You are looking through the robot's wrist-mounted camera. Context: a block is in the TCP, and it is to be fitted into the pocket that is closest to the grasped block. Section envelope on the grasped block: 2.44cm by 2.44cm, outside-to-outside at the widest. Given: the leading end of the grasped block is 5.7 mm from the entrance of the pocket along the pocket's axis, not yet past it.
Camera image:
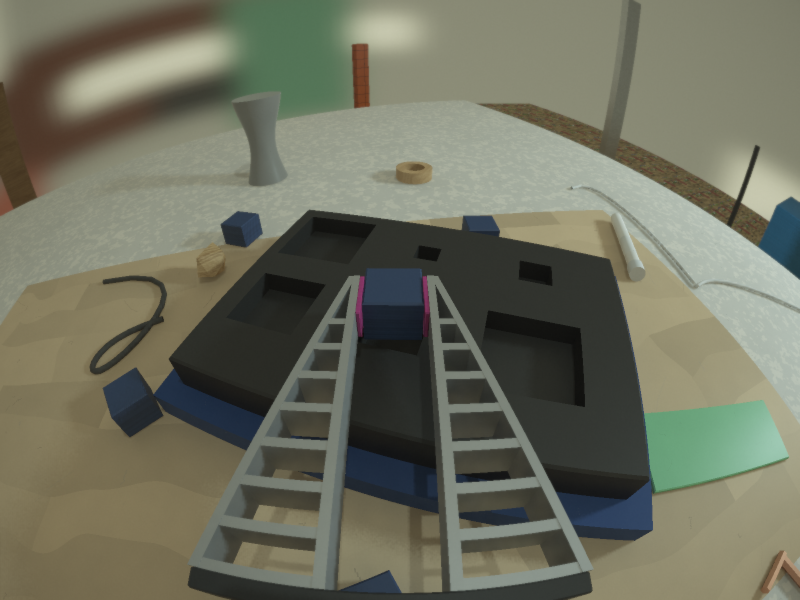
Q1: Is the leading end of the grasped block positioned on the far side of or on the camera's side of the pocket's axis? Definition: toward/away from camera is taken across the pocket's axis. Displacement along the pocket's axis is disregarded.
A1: camera's side

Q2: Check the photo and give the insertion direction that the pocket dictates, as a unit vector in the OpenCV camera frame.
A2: [0.00, 0.76, 0.65]

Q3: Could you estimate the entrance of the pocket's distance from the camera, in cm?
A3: 17.4 cm

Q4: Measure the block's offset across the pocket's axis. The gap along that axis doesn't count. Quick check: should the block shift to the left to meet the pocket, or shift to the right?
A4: It should shift to the right.

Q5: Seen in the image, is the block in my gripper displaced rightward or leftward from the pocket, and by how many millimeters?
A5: Leftward, 1 mm

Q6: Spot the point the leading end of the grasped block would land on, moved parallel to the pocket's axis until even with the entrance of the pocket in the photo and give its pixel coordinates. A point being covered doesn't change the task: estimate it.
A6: [393, 330]

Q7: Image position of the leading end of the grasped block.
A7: [393, 321]

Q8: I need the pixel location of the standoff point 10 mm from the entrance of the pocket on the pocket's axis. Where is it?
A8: [394, 310]

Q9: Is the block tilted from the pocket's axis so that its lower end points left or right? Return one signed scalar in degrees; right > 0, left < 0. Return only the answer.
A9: -1

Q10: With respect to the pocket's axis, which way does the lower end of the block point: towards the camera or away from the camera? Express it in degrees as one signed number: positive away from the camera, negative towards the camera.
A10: 0

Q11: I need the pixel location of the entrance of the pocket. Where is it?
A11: [395, 326]

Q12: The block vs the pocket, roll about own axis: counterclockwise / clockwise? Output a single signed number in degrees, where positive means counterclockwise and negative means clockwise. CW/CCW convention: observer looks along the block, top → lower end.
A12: 17

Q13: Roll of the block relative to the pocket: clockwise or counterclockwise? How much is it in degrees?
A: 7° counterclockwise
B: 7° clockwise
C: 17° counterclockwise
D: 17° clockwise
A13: C

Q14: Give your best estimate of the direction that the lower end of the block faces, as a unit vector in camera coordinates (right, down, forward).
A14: [-0.01, 0.76, 0.65]
